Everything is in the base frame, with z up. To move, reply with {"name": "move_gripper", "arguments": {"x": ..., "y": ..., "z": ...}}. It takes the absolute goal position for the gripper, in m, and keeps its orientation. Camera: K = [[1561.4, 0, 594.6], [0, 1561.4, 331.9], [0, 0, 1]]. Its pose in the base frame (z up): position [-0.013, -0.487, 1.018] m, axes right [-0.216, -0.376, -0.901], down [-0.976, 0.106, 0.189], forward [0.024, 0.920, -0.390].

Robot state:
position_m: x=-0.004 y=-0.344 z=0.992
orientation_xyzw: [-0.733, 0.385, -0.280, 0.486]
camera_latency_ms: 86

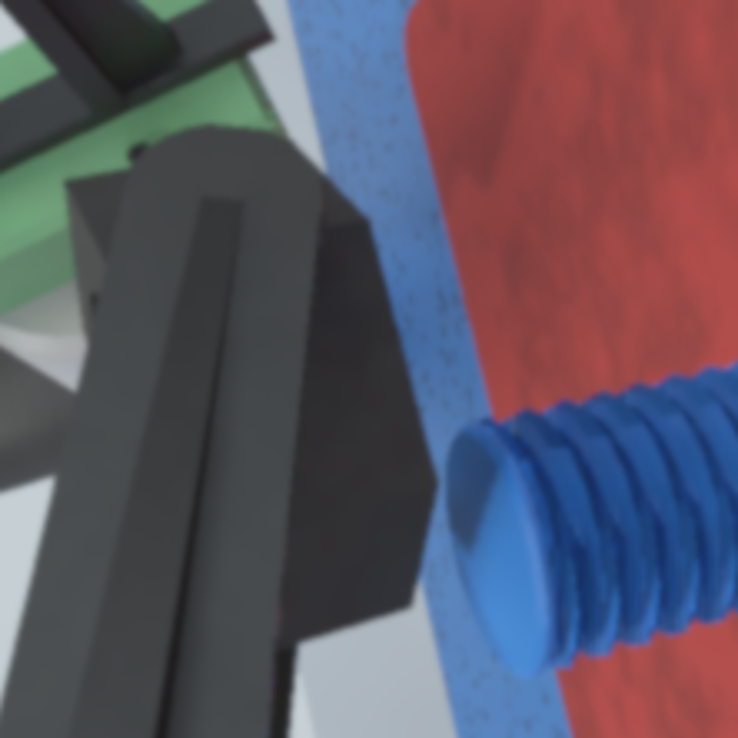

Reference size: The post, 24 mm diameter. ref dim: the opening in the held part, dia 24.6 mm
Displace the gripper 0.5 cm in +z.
{"name": "move_gripper", "arguments": {"x": -0.004, "y": -0.344, "z": 0.997}}
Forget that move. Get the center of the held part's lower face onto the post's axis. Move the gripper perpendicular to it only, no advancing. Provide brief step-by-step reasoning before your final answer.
Now at x=-0.004 y=-0.344 z=0.992
Move by x=-0.018 y=-0.006 z=0.000
x: -0.004 - 0.018 = -0.022
y: -0.344 - 0.006 = -0.350
z: 0.992 + 0.000 = 0.992
Answer: {"name": "move_gripper", "arguments": {"x": -0.022, "y": -0.350, "z": 0.992}}
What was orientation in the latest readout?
[-0.733, 0.385, -0.280, 0.486]
